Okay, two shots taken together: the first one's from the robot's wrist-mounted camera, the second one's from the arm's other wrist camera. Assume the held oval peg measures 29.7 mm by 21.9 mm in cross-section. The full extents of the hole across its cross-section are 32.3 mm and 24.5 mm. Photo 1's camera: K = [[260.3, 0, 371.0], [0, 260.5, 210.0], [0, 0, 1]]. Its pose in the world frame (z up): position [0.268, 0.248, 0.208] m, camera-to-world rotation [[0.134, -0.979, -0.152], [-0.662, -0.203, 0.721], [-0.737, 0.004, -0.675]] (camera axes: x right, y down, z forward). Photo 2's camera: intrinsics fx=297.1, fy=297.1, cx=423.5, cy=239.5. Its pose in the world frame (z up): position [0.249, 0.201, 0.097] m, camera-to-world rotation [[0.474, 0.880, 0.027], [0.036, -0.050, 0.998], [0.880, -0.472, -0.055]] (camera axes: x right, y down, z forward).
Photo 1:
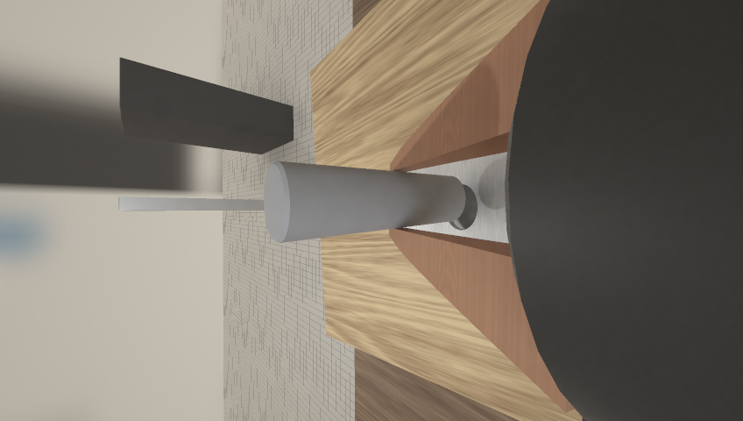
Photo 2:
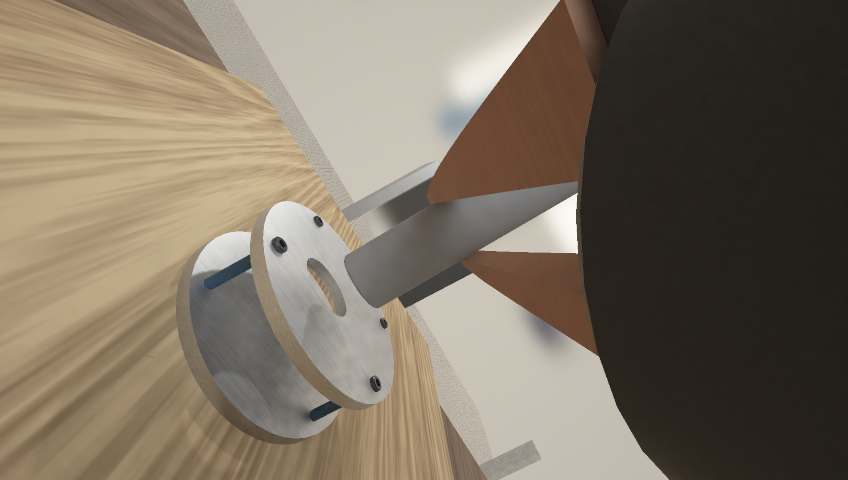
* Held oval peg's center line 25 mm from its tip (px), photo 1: (428, 199)

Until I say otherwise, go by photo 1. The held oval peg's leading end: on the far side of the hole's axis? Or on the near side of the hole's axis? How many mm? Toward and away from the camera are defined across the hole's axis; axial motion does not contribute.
1.1 mm to the near side

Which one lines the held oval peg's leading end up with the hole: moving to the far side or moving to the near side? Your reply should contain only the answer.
Far side
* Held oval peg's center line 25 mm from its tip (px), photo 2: (406, 256)
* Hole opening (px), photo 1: (460, 207)
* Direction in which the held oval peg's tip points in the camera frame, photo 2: [-0.86, 0.51, 0.05]
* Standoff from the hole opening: 15.1 mm
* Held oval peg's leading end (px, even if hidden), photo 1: (450, 198)
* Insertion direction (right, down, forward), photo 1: [0.74, 0.00, 0.68]
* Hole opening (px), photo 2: (327, 287)
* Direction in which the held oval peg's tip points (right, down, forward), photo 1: [0.75, -0.04, 0.67]

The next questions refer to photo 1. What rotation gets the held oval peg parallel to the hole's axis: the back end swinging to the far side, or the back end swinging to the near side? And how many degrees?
1 degree to the near side
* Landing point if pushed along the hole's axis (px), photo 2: (333, 297)
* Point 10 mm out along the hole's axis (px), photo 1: (453, 207)
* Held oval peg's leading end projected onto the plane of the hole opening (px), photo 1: (462, 199)

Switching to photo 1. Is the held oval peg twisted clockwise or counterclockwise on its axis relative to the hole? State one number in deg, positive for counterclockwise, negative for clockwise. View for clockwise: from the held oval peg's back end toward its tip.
-2
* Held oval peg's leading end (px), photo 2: (360, 282)

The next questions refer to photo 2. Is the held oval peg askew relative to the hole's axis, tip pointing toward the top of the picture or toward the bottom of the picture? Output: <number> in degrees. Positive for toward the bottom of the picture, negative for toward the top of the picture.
+2
